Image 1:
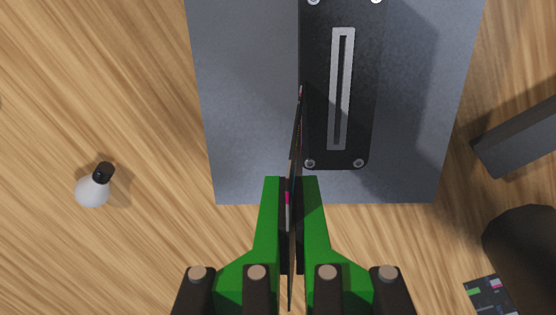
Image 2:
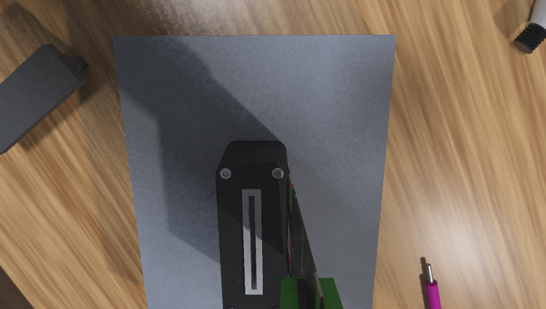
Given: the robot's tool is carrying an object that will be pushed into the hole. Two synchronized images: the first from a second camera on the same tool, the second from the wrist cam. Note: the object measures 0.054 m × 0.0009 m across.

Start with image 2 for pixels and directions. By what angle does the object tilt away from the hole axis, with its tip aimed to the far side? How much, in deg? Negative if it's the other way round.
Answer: -4.5
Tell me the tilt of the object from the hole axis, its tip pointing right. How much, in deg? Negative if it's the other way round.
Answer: -4.8
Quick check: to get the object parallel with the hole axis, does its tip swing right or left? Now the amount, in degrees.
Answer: 4.8° right
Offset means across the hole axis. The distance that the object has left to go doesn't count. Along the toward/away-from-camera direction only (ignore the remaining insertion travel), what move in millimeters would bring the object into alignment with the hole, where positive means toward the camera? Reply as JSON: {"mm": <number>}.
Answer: {"mm": -19.3}
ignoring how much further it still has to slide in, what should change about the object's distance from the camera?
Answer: make it farther
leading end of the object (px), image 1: (301, 131)
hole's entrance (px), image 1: (339, 94)
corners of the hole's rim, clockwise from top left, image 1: (340, 35), (346, 35), (339, 144), (333, 144)
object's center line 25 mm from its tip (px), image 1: (299, 155)
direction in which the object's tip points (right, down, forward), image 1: [0.10, -0.49, 0.86]
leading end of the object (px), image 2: (286, 215)
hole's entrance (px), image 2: (252, 244)
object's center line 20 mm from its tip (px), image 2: (291, 238)
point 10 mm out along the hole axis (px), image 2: (251, 255)
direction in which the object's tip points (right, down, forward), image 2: [-0.07, -0.38, 0.92]
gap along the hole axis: 2.4 mm
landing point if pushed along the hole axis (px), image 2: (286, 212)
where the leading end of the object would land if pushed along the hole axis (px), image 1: (301, 129)
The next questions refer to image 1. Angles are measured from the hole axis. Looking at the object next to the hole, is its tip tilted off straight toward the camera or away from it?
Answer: Its tip is tilted off away from the camera.
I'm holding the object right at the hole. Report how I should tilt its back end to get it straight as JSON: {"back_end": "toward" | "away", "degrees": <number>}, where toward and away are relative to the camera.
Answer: {"back_end": "away", "degrees": 5.4}
